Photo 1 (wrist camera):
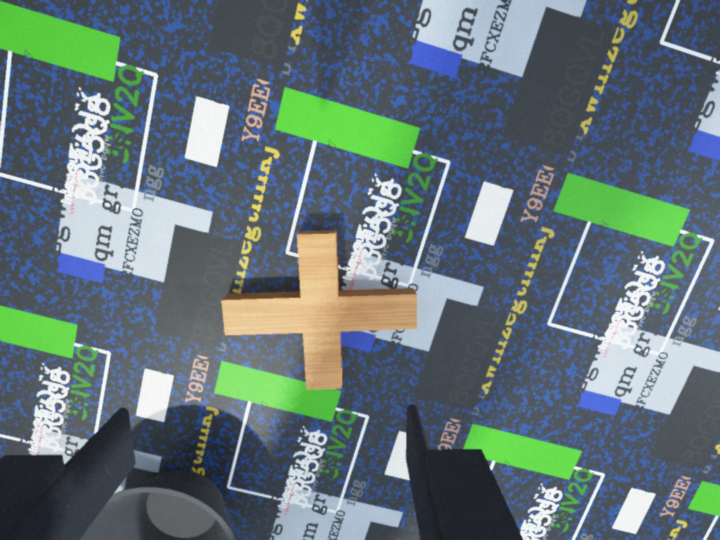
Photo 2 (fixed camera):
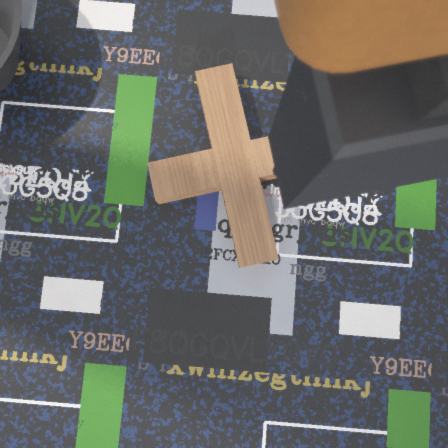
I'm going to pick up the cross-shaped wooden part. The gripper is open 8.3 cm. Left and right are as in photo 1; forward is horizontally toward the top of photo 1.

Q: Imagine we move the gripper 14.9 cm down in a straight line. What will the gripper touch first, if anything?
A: The cross-shaped wooden part
